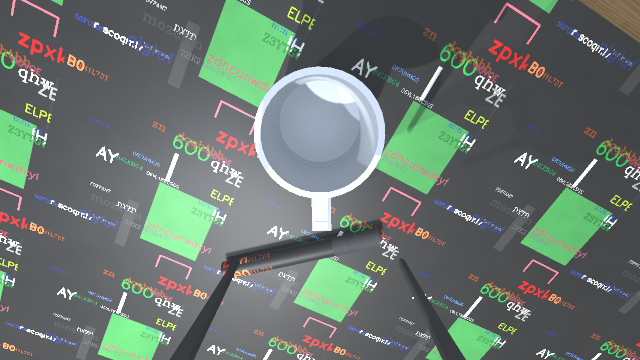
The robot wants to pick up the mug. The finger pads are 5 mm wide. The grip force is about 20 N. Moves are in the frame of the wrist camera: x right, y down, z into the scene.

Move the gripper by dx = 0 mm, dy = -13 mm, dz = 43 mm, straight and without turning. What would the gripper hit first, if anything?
Nothing
